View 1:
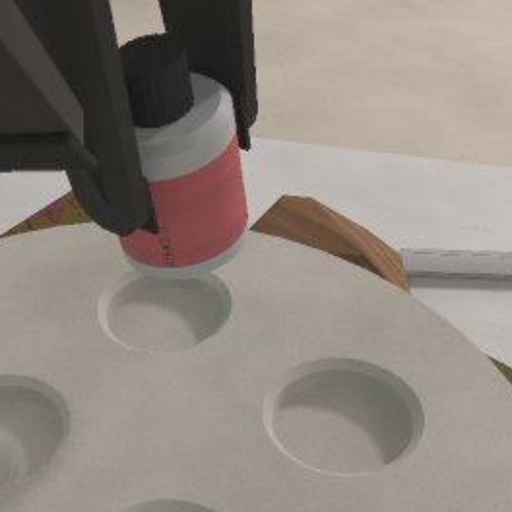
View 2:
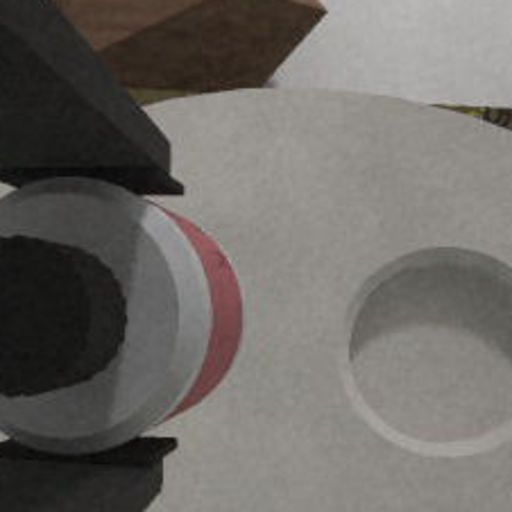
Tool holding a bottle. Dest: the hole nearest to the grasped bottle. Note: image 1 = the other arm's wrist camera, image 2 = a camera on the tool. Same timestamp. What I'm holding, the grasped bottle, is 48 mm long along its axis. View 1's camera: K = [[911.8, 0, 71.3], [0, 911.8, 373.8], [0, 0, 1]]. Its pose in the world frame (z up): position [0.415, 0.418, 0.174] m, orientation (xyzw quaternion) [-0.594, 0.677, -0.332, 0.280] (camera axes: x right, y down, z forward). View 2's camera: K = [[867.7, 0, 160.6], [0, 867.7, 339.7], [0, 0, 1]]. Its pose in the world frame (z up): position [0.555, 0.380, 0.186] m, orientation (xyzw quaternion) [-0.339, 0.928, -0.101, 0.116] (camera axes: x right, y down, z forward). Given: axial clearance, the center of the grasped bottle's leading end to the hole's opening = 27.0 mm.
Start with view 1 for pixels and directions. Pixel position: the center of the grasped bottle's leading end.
(185, 241)
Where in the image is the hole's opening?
(164, 305)
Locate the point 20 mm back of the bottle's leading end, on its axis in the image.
(171, 171)
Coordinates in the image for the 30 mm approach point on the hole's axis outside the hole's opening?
(155, 211)
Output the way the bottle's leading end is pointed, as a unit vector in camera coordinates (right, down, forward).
[0.25, 0.65, 0.72]
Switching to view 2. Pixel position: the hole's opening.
(117, 318)
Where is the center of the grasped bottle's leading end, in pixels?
(146, 315)
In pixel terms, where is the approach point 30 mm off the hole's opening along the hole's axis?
(71, 299)
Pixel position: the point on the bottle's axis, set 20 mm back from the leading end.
(105, 315)
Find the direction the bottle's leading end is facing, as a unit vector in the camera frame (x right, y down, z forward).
[0.23, -0.03, 0.97]
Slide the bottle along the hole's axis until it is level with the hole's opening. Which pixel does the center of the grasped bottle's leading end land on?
(175, 329)
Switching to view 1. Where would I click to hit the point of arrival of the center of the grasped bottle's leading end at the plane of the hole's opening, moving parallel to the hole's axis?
(191, 325)
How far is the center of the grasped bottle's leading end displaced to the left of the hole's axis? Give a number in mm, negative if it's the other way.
-6.5
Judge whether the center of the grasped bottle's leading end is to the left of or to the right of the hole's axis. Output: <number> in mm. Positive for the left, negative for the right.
-6.5
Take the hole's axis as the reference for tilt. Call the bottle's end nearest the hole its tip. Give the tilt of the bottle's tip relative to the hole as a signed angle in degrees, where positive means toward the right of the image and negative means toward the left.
+6°
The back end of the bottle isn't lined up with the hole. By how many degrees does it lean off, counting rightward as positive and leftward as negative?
-6°
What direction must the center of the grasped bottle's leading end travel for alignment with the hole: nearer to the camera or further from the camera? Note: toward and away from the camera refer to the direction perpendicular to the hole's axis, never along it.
further
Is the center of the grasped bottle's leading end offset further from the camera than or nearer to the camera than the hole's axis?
nearer
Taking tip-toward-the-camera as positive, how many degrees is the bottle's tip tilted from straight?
-2 degrees
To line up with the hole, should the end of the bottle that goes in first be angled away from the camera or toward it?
toward
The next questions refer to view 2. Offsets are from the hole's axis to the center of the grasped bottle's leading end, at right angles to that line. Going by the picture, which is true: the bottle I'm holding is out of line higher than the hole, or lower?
lower
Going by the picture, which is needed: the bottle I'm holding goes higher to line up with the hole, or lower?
higher
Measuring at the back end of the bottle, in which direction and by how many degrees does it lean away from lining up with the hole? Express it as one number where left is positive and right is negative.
+4°
